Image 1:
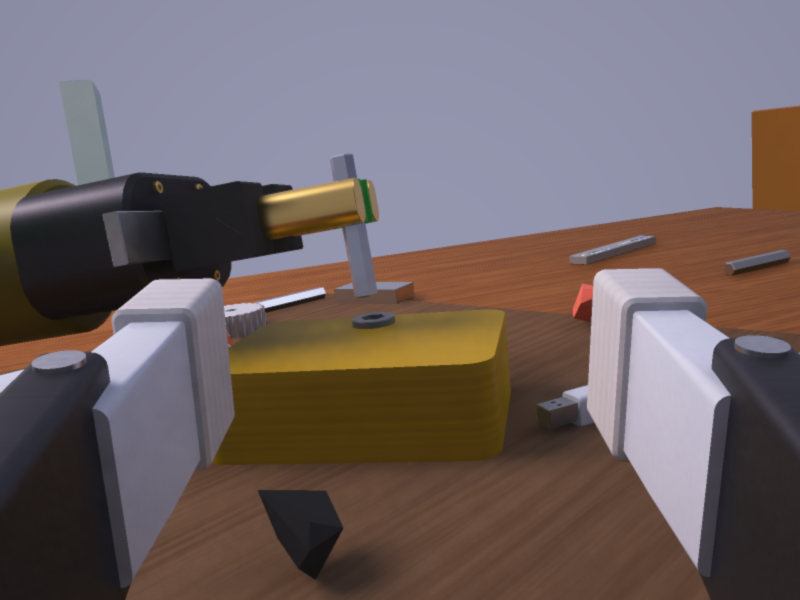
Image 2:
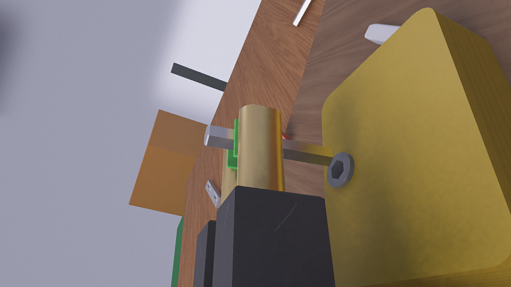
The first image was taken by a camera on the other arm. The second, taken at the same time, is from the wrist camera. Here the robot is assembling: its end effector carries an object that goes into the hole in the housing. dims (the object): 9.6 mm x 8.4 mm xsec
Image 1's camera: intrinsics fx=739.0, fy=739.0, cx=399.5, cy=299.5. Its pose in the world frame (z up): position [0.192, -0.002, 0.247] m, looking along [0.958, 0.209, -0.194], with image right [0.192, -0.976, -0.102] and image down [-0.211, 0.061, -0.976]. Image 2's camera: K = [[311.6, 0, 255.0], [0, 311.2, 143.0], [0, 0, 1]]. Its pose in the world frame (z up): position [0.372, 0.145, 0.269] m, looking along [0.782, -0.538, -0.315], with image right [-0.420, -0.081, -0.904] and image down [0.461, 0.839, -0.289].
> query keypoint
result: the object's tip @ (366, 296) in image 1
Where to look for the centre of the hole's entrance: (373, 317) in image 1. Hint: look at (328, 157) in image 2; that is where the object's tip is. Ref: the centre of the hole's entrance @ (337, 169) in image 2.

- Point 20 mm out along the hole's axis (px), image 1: (367, 268)
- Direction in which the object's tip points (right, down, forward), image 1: [0.17, 0.98, 0.09]
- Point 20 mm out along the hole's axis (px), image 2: (301, 158)
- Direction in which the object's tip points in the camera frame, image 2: [0.94, 0.17, 0.29]
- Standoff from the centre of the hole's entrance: 10.2 mm
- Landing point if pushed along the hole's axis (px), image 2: (346, 163)
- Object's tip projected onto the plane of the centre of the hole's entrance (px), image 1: (369, 321)
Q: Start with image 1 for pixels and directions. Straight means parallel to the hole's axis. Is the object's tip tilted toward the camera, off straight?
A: Yes.
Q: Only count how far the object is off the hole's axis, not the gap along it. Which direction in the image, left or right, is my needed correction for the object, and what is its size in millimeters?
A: Right, 1.7 mm
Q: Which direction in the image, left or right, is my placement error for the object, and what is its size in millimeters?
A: Left, 1.7 mm
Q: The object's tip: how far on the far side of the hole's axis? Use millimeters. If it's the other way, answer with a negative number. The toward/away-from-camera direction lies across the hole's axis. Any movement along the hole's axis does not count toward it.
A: -6.9
